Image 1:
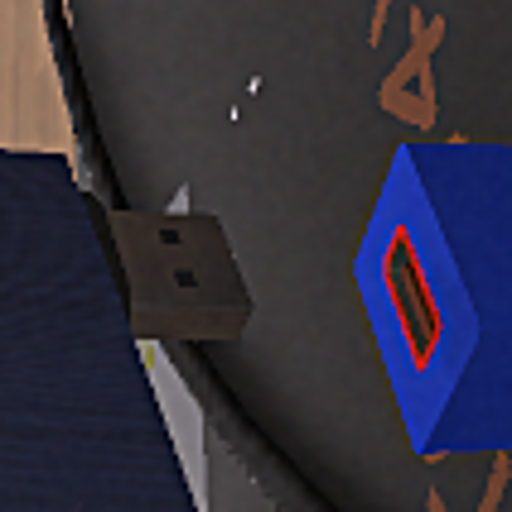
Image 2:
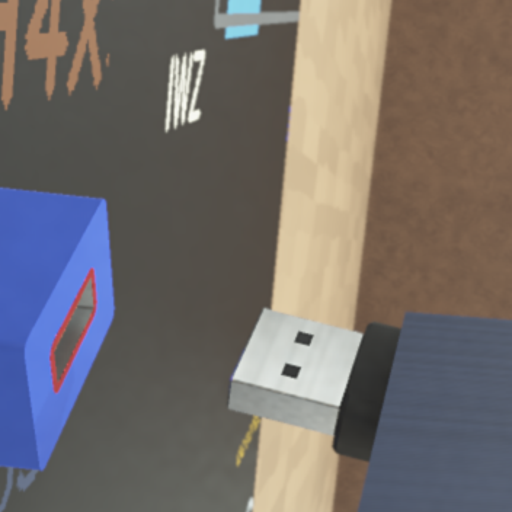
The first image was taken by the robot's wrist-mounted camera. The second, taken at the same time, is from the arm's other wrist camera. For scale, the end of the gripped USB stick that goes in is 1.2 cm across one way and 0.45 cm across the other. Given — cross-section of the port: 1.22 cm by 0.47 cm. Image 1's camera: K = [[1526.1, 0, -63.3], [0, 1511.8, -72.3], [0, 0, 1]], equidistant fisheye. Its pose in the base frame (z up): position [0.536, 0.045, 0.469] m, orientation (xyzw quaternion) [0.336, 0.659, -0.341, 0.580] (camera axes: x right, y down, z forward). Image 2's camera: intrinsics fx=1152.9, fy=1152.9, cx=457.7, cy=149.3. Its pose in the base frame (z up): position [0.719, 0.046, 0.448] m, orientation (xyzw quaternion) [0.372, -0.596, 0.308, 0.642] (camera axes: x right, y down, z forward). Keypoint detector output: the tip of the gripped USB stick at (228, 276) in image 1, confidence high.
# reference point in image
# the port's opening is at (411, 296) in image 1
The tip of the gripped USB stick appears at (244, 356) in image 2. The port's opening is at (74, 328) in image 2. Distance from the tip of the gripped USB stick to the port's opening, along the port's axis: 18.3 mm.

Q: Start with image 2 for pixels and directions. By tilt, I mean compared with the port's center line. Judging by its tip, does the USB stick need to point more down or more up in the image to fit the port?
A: down

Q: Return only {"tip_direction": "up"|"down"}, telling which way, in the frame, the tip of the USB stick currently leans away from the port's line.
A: {"tip_direction": "up"}
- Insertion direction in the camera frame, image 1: [0.99, 0.06, 0.09]
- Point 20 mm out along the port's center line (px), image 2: (259, 348)

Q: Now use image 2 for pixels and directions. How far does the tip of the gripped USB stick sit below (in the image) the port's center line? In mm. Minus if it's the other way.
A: 1.0

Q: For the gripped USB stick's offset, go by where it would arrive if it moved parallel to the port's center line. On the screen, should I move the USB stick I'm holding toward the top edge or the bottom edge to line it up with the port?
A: top
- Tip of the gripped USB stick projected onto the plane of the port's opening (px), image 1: (415, 275)
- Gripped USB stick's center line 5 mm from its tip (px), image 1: (177, 275)

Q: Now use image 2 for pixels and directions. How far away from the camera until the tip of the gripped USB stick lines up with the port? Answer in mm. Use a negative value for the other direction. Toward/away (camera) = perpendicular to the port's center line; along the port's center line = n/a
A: -1.9

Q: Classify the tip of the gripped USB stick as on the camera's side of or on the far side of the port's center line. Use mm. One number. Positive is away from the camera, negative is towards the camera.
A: 1.9
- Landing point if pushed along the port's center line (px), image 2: (78, 338)
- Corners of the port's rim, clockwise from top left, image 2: (90, 276), (93, 308), (57, 384), (53, 350)
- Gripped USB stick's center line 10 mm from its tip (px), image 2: (332, 379)
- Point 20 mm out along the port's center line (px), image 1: (207, 297)

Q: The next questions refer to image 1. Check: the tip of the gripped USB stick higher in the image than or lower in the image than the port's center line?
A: Higher

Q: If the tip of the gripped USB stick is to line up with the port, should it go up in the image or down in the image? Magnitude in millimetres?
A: Down, 1.9 mm
